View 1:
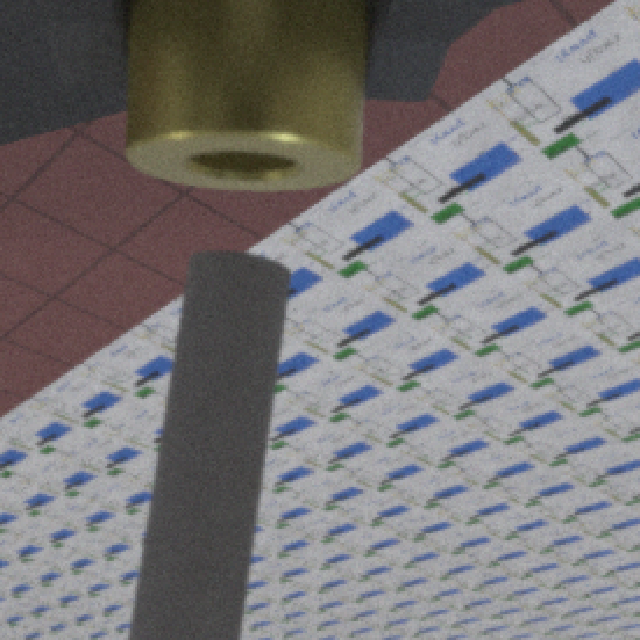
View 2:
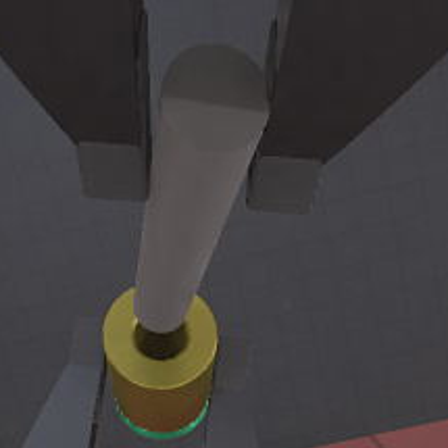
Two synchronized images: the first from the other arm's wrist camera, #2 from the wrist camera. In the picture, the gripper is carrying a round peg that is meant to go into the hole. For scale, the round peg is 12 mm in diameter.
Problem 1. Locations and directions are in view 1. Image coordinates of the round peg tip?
(240, 267)

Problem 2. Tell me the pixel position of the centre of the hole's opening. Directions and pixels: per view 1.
(243, 166)

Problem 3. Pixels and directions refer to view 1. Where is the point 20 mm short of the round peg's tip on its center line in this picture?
(214, 437)

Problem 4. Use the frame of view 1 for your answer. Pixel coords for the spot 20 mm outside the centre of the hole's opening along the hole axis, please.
(236, 342)

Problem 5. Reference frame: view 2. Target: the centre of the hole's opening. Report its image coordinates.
(160, 333)

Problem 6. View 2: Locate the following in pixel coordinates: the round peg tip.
(160, 305)

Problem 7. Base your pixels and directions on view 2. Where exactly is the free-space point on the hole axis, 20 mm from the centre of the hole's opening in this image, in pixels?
(159, 295)

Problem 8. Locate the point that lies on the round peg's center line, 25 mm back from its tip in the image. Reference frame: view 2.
(169, 271)

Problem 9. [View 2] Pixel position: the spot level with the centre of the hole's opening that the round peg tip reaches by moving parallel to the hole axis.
(161, 326)

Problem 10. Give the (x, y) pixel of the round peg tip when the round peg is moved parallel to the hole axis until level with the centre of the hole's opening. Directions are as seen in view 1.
(244, 170)

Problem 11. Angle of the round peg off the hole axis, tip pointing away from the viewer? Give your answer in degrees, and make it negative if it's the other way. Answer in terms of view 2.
11

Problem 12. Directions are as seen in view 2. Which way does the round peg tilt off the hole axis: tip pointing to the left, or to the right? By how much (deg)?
4° left

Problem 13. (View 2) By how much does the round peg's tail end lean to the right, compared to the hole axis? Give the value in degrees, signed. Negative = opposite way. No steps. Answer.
4

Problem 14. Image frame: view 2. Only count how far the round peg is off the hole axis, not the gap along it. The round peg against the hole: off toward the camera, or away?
away

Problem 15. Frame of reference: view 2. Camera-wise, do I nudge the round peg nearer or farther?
nearer

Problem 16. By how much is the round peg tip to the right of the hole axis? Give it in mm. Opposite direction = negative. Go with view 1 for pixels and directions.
0.1

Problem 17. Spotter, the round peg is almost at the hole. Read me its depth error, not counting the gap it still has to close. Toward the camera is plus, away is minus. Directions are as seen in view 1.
-1.8 mm
